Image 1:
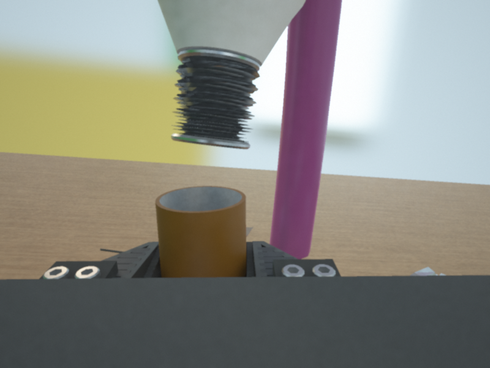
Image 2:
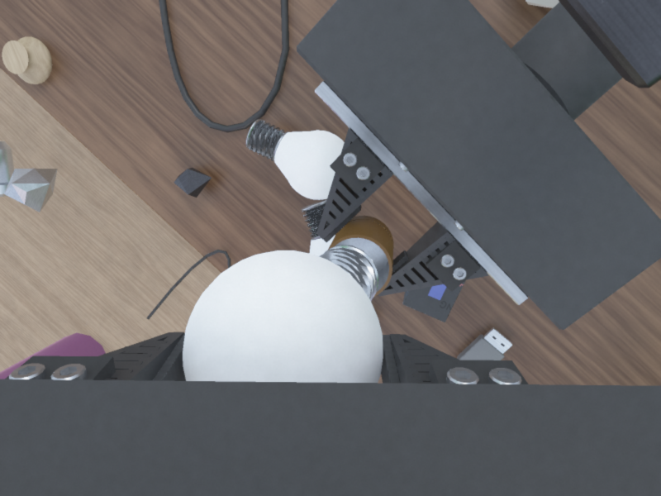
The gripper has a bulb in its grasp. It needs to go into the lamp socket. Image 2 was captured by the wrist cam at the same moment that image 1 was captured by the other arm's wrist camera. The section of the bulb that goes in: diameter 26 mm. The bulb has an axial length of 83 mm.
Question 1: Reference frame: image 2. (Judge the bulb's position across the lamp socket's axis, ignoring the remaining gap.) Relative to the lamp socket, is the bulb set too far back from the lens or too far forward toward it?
Too far forward toward the lens, 3 mm.
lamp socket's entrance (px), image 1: [201, 197]
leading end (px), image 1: [210, 144]
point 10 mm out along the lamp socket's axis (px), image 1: [200, 168]
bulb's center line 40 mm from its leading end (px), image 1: [225, 11]
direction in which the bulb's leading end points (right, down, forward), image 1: [-0.12, 0.98, 0.13]
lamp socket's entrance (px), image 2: [357, 268]
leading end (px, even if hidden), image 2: [347, 275]
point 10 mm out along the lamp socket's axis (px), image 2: [354, 276]
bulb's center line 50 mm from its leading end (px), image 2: [296, 335]
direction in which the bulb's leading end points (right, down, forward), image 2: [0.33, -0.28, 0.90]
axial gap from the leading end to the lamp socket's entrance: 18 mm
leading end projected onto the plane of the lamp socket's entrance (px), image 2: [352, 260]
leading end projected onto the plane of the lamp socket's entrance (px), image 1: [212, 198]
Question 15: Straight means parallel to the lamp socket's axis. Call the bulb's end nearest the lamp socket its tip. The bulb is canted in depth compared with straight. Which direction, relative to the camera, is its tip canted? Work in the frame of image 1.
Toward the camera
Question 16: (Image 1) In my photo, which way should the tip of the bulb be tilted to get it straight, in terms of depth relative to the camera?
Away from the camera
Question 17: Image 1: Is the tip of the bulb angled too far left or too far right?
Too far left
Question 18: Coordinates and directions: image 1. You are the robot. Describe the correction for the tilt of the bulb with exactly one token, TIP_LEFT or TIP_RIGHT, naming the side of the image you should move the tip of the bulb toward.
TIP_RIGHT
